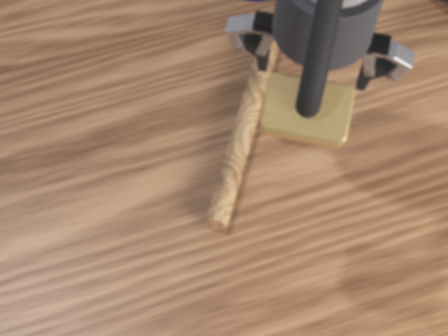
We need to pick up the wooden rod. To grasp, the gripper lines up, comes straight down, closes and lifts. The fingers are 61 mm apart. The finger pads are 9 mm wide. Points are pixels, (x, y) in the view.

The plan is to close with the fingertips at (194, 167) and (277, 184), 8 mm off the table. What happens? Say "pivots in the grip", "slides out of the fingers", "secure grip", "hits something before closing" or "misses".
secure grip
